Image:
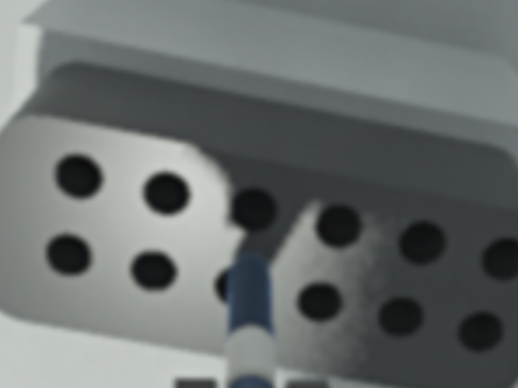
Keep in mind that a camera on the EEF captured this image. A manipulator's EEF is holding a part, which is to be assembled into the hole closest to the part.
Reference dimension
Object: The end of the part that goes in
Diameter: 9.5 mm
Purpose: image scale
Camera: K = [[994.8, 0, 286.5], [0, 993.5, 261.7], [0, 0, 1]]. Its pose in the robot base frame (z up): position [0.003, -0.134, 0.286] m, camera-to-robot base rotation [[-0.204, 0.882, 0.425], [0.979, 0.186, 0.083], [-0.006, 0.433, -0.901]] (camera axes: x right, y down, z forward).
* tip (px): (250, 269)
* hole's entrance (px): (237, 286)
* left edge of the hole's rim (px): (213, 284)
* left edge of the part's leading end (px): (231, 267)
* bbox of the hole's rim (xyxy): [213, 265, 261, 307]
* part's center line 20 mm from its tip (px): (250, 316)
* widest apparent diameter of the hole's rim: 48 px
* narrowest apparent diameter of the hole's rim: 42 px
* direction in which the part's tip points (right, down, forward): [-0.03, -0.49, 0.87]
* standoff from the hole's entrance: 2.7 mm
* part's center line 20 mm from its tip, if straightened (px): (246, 311)
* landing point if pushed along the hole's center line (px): (251, 264)

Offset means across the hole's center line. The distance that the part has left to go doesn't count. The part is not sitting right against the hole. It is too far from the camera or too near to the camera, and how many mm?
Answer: Too near to the camera, by 6.1 mm.

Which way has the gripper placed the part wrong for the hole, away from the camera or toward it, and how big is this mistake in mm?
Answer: Toward the camera, 6.1 mm.

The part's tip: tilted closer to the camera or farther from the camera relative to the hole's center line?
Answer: closer

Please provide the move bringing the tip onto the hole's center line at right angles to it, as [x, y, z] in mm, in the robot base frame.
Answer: [6.3, -2.0, 0.0]

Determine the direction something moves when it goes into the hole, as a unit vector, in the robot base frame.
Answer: [0.00, 0.00, -1.00]
